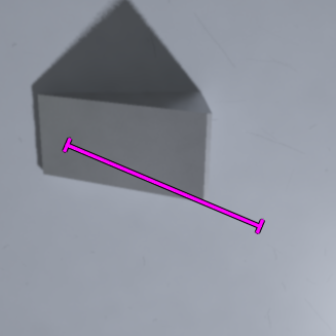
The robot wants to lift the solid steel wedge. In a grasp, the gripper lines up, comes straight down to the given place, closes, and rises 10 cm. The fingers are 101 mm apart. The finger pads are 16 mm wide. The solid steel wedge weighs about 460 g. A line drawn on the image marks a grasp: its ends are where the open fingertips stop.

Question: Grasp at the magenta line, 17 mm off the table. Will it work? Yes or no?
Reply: No
